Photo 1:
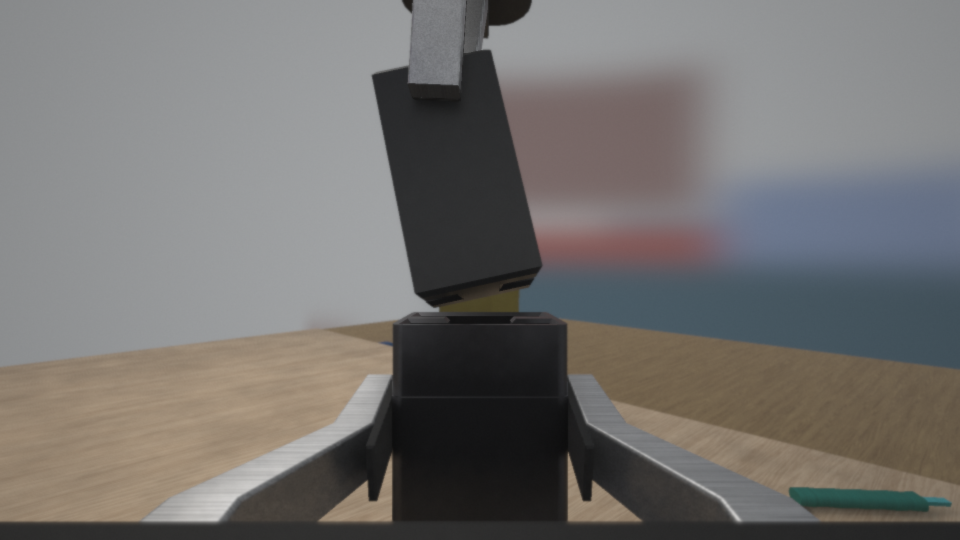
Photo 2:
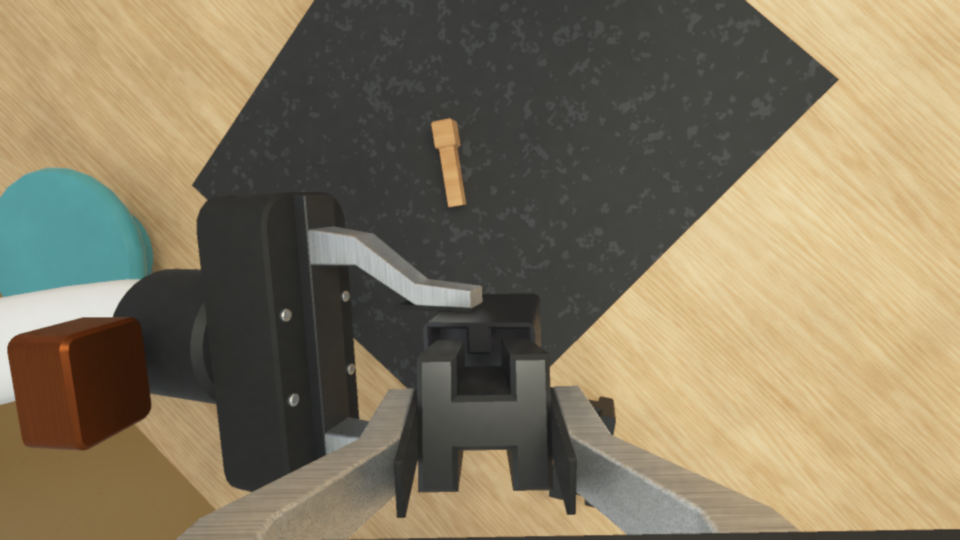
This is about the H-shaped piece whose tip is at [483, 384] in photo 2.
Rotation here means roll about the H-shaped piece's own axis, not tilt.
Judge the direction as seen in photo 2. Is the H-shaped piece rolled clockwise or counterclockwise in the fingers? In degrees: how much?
0.0 deg
